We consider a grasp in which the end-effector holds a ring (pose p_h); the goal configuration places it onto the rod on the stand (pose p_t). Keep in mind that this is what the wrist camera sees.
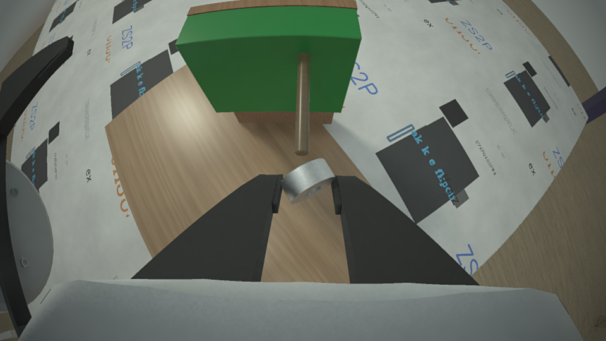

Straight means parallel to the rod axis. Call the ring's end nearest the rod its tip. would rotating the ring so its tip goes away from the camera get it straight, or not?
no

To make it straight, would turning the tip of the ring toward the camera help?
Yes

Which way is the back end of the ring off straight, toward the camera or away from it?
Toward the camera, by 2°.

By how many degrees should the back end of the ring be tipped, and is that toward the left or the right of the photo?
30°, toward the left.

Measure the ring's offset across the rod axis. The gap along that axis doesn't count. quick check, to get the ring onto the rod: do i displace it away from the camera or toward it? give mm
away from the camera, 13.2 mm
